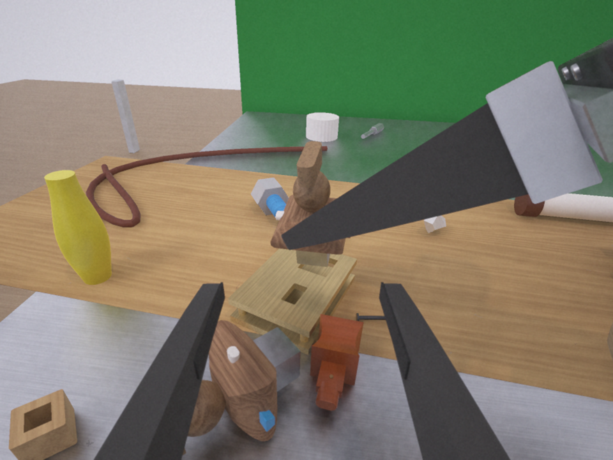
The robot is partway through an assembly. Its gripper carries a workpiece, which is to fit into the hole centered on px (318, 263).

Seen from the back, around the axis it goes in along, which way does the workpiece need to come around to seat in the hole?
Clockwise
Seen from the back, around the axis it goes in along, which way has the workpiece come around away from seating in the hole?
Counterclockwise
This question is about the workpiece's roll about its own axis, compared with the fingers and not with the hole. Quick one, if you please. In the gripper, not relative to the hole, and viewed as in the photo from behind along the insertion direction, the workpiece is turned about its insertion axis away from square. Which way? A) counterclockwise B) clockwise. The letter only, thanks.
A
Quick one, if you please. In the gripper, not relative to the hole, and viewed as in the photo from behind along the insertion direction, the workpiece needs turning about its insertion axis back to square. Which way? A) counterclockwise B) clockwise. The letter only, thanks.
B
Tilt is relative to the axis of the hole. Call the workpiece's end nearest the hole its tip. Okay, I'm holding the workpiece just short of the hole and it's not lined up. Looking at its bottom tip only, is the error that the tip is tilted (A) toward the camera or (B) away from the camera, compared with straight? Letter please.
B
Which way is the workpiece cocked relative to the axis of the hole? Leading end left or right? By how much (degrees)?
Right, 4.3°
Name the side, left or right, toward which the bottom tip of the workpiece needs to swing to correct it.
left
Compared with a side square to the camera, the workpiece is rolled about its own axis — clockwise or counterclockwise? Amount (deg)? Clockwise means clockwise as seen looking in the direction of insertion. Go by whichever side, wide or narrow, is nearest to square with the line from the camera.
Clockwise, 12.8°
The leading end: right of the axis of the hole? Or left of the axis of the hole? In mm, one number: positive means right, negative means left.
-2
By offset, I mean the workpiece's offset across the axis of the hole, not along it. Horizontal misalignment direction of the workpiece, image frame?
left
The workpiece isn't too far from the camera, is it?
No, it isn't.
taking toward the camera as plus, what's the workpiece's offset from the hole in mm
+15 mm
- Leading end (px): [315, 255]
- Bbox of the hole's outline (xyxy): [297, 251, 338, 277]
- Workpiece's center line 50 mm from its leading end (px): [311, 186]
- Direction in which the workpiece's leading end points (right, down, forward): [0.06, 0.76, 0.65]
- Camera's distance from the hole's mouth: 23.6 cm
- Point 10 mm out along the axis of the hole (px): [318, 251]
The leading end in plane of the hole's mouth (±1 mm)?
No
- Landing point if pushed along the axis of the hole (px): [313, 277]
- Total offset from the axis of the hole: 15 mm
